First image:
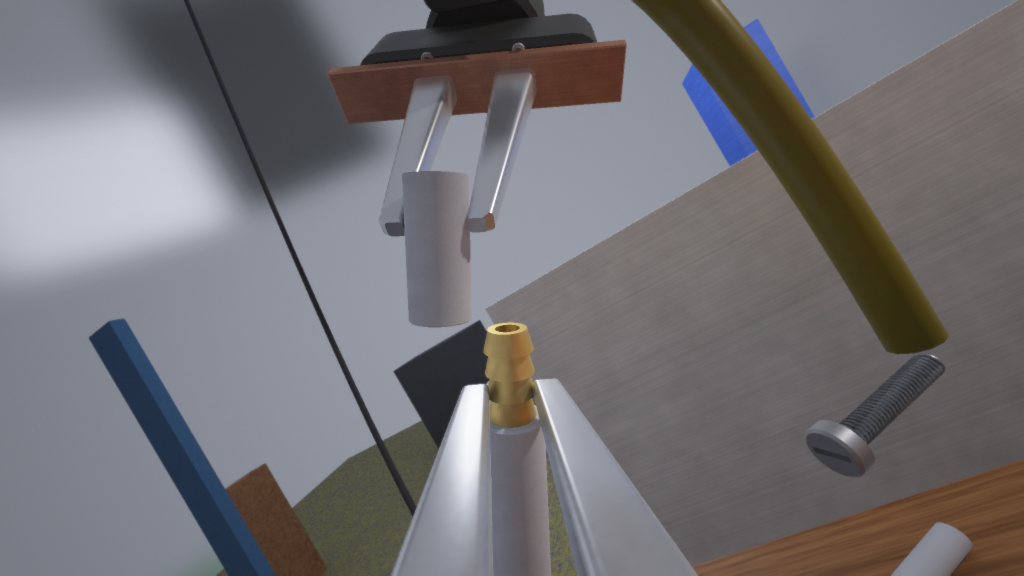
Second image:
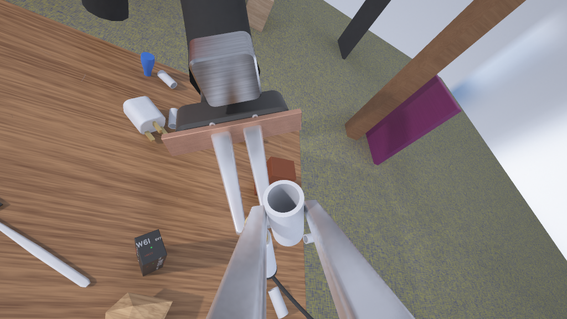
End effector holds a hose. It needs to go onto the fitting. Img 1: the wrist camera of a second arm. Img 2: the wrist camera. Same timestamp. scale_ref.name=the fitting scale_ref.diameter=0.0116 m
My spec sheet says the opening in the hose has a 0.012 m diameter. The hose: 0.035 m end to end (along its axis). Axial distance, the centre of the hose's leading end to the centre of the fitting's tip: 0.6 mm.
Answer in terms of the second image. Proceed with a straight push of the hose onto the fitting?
No. Tilt the hose's tail end 3° right and 2° away from the camera, pivoting on its leading end. Move the hose 16.6 mm left and 8.2 mm away from the camera. Then push it straight on.
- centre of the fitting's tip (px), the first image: (507, 328)
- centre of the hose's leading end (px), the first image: (440, 319)
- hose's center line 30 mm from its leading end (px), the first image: (436, 195)
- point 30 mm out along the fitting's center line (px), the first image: (499, 193)
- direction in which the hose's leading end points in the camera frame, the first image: [0.00, 0.99, 0.16]
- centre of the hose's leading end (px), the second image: (288, 230)
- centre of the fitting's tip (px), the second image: (253, 222)
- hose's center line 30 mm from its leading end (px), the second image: (284, 203)
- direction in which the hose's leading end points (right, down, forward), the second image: [0.07, 0.61, 0.79]
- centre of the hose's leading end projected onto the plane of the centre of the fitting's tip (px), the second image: (288, 231)
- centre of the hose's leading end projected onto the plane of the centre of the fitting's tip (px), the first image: (440, 322)
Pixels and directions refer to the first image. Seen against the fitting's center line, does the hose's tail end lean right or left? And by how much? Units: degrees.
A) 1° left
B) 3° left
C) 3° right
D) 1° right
C
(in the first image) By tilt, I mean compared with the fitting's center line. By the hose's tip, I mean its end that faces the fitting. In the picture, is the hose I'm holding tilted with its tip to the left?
Yes
